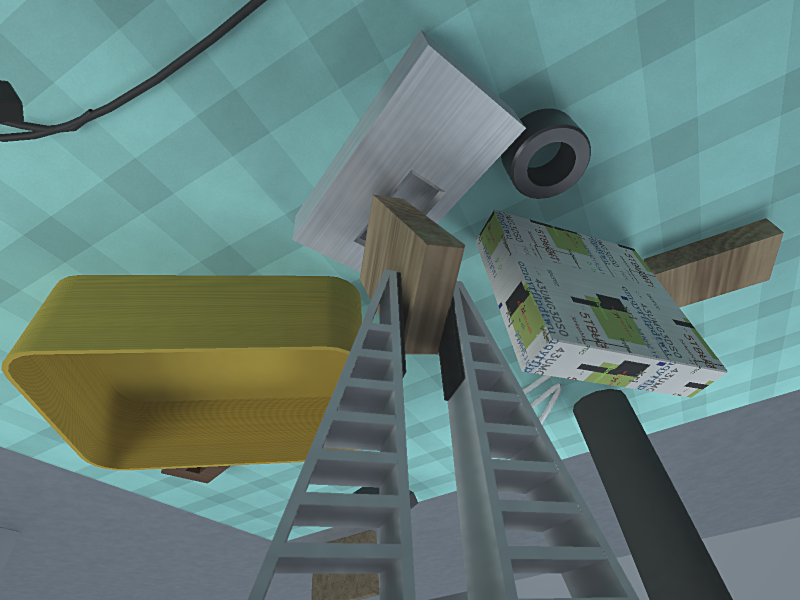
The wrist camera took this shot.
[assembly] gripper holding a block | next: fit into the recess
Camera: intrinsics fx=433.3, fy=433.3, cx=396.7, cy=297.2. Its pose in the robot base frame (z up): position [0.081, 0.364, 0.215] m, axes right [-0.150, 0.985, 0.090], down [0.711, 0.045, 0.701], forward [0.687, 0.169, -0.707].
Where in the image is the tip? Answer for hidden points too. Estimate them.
(380, 239)
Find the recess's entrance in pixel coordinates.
(398, 217)
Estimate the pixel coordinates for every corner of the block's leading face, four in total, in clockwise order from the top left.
(374, 196), (400, 199), (386, 278), (361, 276)
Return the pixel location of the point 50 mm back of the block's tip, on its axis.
(414, 280)
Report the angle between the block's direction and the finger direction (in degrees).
28.0 degrees
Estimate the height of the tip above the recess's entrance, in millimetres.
8.6 mm
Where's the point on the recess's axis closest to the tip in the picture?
(400, 228)
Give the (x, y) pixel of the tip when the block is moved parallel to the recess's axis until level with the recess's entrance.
(379, 228)
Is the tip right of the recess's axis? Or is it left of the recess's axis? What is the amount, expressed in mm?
Left, 9.5 mm
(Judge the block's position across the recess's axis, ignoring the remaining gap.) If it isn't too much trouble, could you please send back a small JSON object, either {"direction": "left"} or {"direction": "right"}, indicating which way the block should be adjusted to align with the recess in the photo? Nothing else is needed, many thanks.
{"direction": "right"}
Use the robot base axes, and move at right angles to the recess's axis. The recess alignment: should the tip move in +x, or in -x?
-x
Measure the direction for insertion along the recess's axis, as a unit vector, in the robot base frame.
[0.00, 0.00, -1.00]
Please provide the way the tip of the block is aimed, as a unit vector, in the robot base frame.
[0.34, -0.14, -0.93]
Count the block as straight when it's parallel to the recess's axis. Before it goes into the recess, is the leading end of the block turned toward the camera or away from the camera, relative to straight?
away
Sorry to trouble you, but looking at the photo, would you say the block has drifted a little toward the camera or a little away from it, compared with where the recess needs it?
away
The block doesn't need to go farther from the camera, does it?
No, it doesn't.
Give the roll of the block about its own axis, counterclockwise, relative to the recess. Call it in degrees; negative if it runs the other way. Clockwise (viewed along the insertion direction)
+22.6
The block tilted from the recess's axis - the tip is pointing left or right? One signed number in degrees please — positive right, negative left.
-12.8
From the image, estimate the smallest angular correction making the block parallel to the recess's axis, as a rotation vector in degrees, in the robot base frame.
[8, 20, 0]
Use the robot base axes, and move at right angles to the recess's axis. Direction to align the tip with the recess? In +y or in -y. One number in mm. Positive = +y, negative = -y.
+8.1
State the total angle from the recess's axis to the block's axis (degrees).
21.8 degrees
